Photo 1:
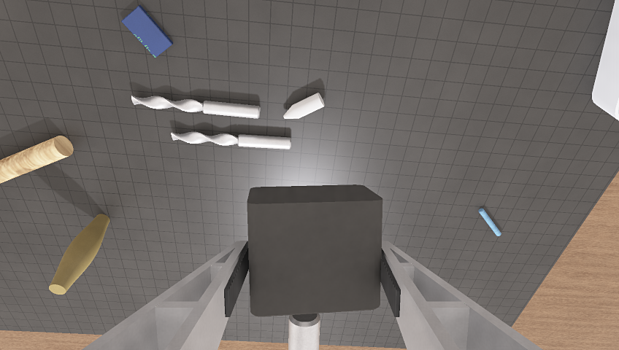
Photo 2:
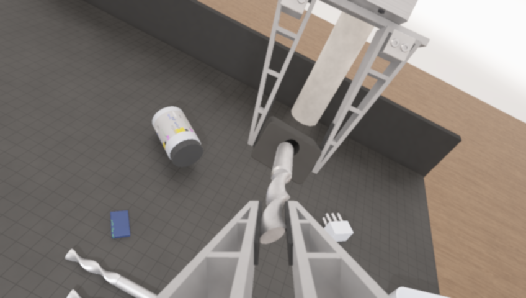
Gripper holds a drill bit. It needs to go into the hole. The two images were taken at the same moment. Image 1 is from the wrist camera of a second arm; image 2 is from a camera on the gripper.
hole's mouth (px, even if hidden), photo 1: (315, 300)
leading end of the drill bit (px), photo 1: (304, 314)
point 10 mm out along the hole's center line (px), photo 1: (315, 325)
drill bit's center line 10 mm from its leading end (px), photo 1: (304, 336)
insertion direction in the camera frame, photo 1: [0.00, -0.99, -0.15]
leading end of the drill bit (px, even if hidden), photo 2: (285, 149)
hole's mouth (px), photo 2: (290, 147)
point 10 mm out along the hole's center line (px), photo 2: (291, 150)
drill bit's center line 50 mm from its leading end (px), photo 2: (281, 173)
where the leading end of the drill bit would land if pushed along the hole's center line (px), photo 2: (285, 147)
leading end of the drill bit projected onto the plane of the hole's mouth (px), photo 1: (304, 298)

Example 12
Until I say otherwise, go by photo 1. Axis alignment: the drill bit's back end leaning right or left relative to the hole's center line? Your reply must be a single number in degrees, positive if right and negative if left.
-2

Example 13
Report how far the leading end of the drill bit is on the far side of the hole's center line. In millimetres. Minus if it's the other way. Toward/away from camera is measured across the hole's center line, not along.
2.0

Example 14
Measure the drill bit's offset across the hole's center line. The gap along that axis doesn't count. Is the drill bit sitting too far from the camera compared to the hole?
Yes

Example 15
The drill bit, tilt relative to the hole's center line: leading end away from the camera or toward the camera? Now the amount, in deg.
toward, 7 deg

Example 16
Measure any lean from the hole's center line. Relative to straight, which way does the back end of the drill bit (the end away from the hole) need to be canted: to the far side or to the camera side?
Camera side

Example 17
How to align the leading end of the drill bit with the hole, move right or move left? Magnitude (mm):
right, 4.1 mm

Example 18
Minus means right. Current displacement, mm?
4.1 mm

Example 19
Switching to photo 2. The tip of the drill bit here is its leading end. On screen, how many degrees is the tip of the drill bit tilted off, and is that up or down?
5°, up
